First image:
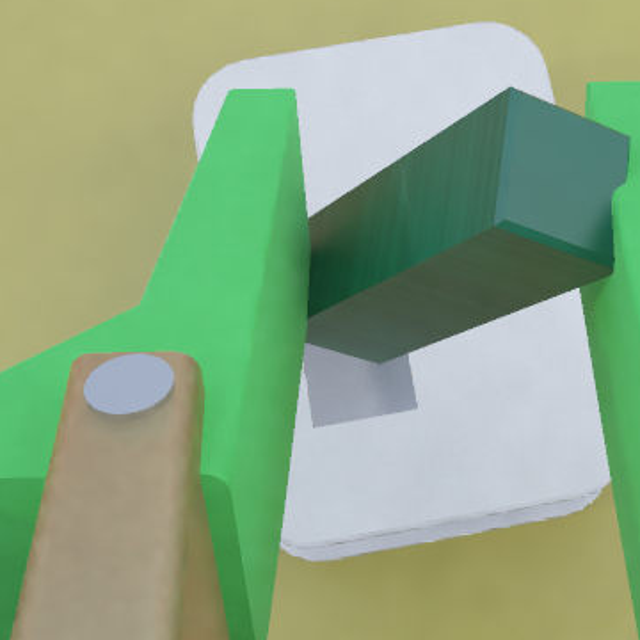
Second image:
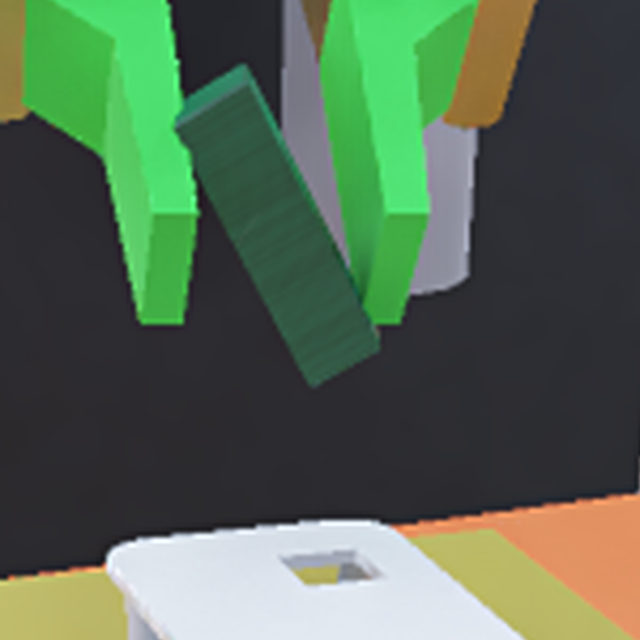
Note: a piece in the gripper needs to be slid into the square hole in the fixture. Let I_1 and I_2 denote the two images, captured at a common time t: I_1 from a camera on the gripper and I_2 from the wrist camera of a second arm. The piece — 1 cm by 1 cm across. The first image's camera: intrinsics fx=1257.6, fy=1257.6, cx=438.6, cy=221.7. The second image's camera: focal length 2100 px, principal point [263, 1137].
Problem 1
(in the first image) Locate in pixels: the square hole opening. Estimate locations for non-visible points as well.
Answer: [357, 367]

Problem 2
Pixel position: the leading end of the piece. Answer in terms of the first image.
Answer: [335, 296]

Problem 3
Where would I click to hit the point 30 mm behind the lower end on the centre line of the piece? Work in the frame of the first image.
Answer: [529, 197]

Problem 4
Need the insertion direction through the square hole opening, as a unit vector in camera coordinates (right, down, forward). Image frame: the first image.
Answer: [-0.01, 0.34, 0.94]

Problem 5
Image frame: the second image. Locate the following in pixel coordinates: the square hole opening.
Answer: [332, 567]

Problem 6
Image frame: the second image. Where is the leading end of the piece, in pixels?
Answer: [344, 356]

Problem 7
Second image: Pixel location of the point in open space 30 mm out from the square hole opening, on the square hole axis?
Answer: [341, 333]

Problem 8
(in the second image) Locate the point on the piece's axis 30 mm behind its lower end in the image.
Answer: [227, 131]

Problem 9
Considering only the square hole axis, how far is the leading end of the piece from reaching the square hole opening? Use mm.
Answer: 27 mm

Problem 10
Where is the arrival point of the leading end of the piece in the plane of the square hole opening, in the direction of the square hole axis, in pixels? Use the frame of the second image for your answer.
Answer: [335, 566]

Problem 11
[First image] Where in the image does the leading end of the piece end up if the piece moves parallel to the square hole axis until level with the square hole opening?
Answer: [352, 368]

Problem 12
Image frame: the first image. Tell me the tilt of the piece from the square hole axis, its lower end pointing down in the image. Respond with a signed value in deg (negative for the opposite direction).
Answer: -1

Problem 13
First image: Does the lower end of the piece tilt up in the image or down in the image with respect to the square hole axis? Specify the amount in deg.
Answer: Up, 1°

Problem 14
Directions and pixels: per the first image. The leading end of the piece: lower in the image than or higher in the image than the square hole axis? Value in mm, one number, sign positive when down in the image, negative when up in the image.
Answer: 0

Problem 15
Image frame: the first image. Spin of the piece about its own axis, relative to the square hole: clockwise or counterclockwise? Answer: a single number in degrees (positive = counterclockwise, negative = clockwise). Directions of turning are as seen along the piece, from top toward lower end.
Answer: -19

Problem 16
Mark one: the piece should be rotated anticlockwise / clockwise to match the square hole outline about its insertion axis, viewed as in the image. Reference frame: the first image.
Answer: anticlockwise

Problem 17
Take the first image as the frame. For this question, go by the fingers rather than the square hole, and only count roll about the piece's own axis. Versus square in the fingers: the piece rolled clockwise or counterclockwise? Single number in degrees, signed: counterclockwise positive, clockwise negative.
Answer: -10

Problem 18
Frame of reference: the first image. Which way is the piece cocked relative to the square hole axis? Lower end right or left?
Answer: Left
